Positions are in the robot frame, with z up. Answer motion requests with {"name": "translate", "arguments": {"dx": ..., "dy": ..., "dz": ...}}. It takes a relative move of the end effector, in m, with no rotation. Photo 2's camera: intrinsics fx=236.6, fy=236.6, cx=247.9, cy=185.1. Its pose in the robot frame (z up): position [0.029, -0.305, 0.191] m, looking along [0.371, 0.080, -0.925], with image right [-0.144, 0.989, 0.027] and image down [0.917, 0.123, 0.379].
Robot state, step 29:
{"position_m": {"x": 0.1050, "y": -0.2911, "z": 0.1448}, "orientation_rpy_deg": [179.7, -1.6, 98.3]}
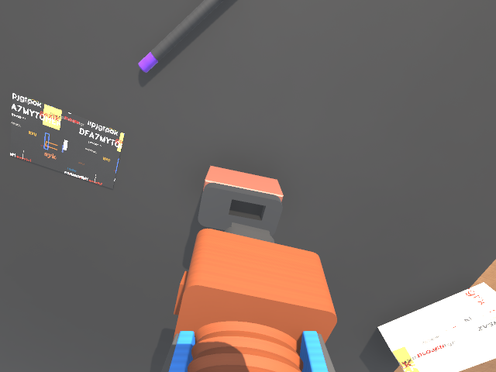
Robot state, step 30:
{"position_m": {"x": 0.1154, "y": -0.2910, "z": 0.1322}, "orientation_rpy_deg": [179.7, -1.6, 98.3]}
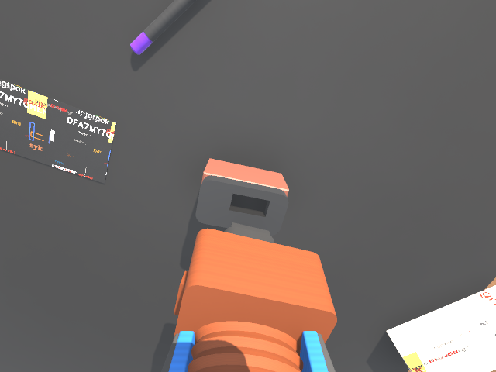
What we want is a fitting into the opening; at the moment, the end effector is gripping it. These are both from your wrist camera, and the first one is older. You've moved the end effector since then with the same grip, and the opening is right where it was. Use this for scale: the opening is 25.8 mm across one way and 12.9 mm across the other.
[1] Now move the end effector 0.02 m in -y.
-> {"name": "translate", "arguments": {"dx": 0.0000, "dy": -0.0200, "dz": 0.0000}}
